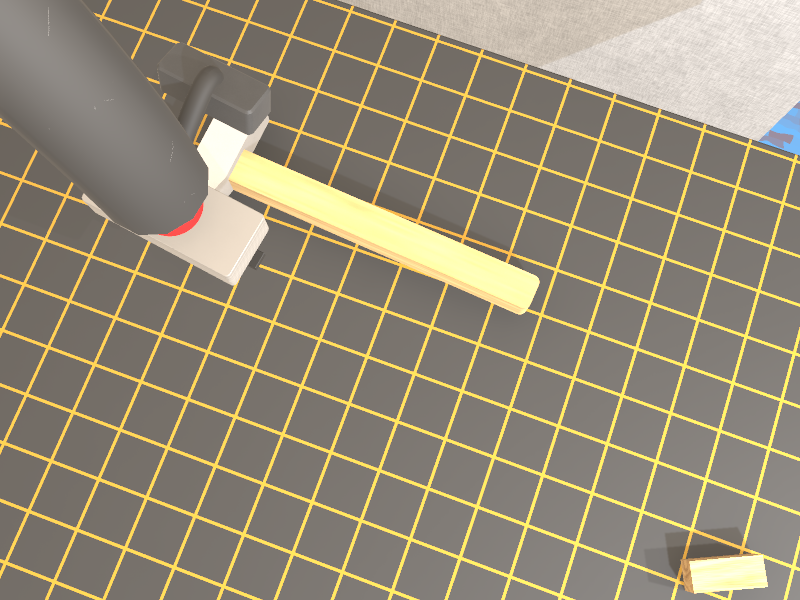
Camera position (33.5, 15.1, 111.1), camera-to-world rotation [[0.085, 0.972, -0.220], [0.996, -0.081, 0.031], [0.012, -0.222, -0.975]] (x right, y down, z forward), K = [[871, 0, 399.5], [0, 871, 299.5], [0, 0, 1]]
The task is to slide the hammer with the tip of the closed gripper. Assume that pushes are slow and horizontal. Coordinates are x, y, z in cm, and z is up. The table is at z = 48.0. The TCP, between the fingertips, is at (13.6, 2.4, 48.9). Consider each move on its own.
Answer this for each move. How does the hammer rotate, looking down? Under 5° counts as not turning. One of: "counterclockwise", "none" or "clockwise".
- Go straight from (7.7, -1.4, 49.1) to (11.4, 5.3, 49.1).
counterclockwise
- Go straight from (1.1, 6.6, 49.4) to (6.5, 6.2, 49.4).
none
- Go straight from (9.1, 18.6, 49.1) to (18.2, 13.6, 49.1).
clockwise
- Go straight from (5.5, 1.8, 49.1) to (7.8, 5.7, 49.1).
none
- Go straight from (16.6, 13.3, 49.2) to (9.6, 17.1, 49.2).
counterclockwise
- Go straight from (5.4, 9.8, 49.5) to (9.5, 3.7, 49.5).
none
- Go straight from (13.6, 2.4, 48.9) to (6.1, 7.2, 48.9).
none
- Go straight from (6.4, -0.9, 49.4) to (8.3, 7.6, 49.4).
none
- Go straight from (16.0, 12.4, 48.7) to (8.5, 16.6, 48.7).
counterclockwise
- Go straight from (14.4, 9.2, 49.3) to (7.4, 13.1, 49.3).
counterclockwise
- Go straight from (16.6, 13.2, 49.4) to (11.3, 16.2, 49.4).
counterclockwise
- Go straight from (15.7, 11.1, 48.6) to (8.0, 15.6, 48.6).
counterclockwise
